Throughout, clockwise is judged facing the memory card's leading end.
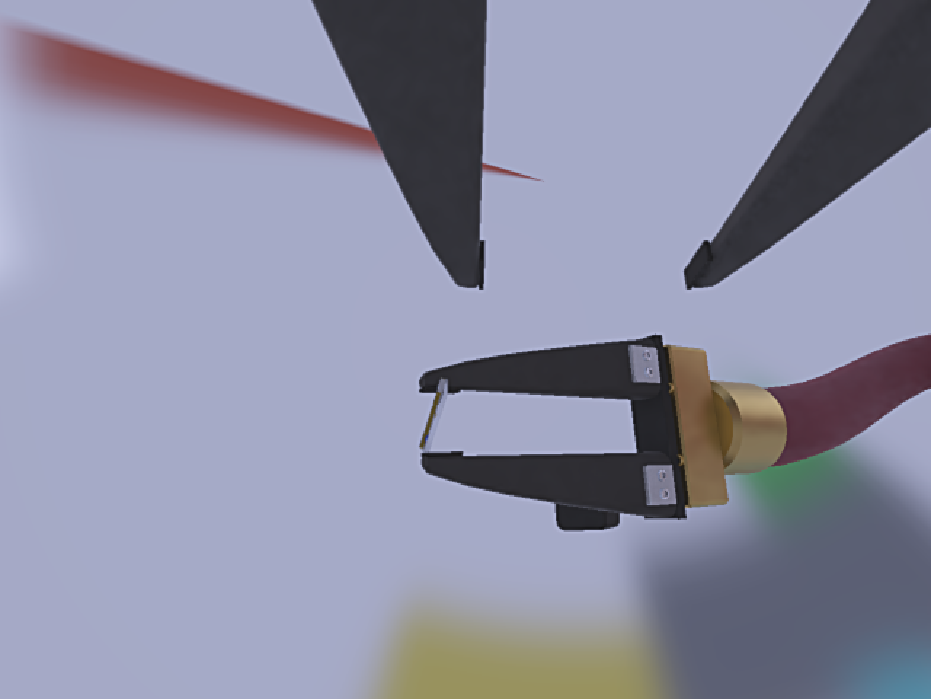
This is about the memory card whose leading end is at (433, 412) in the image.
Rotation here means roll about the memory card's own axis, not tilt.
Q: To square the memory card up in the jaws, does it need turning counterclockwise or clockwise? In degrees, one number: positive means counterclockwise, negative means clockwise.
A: +20
